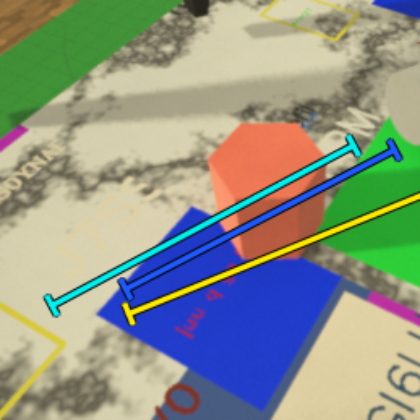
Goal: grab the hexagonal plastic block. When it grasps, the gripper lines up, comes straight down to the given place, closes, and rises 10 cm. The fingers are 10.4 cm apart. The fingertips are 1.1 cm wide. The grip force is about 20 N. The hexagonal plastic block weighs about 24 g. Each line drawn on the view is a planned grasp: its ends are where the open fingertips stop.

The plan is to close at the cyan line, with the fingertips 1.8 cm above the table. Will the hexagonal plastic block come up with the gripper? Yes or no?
Yes
